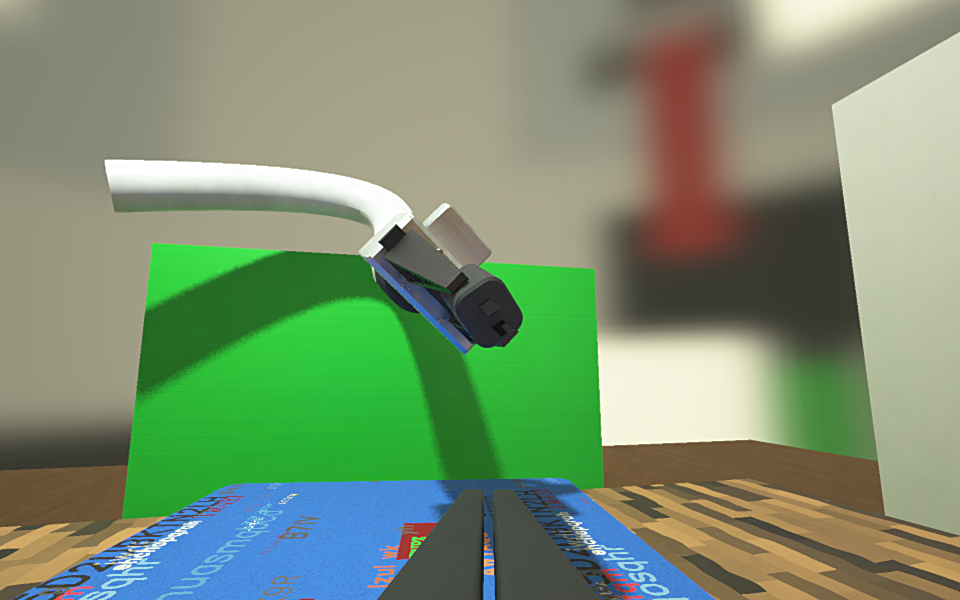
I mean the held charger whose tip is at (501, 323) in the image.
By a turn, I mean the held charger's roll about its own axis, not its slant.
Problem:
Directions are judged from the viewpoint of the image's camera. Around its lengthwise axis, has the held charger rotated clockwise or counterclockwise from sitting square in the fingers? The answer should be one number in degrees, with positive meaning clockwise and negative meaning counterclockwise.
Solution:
10.2

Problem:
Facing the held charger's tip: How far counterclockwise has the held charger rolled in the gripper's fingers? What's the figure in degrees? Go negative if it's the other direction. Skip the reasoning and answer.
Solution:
-10.2
